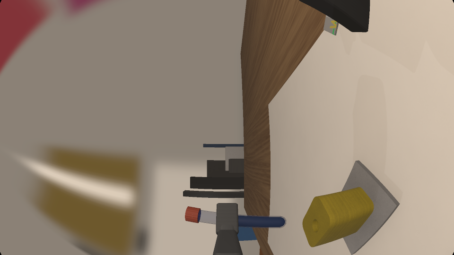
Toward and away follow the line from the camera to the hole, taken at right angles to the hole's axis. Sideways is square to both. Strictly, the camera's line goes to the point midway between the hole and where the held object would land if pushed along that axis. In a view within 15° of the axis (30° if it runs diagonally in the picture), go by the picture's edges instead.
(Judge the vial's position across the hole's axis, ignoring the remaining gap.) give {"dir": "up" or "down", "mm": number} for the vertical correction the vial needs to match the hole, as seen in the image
{"dir": "down", "mm": 6.8}
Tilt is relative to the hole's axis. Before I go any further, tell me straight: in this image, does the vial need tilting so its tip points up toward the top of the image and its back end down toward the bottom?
Yes
